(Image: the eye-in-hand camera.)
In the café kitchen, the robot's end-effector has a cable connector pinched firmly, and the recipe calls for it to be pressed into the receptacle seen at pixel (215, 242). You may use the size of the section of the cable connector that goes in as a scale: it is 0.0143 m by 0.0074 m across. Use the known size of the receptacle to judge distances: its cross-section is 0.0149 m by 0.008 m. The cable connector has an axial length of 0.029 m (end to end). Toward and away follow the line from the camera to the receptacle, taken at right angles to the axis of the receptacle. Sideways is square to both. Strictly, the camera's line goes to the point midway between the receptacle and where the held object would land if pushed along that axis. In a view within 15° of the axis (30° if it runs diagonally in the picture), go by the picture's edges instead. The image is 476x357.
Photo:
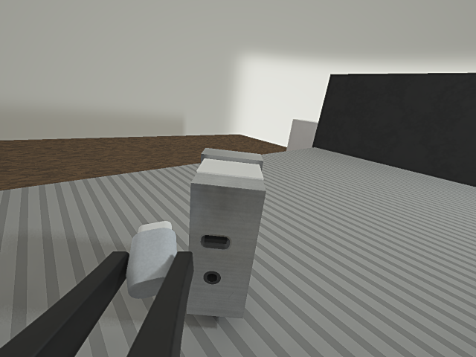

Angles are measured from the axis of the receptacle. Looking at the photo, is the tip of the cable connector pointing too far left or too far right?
It's pointing too far left.
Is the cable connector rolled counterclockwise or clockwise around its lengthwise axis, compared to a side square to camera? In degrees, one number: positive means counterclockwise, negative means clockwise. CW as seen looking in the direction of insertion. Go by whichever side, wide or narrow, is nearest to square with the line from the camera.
13
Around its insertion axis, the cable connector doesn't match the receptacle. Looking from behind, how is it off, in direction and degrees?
Counter-clockwise by 7°
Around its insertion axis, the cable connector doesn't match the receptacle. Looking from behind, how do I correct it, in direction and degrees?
Clockwise by 7°
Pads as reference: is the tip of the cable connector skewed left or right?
Left
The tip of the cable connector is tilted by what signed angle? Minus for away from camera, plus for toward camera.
+6°
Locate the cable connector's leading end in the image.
(155, 227)
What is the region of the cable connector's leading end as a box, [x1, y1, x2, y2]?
[138, 220, 171, 235]
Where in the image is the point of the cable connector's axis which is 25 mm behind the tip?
(152, 278)
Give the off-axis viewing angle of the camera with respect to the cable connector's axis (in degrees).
47 deg
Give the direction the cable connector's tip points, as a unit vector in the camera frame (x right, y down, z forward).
[-0.28, -0.55, 0.78]
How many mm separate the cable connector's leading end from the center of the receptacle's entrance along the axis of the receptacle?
3.6 mm
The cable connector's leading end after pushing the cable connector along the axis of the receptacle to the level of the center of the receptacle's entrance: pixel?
(158, 223)
